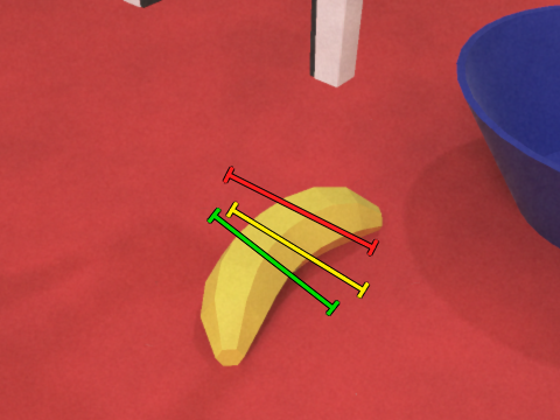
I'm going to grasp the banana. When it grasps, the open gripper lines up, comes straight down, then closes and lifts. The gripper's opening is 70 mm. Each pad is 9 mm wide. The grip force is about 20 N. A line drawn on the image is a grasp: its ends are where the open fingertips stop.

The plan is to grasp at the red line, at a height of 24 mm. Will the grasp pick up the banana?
No
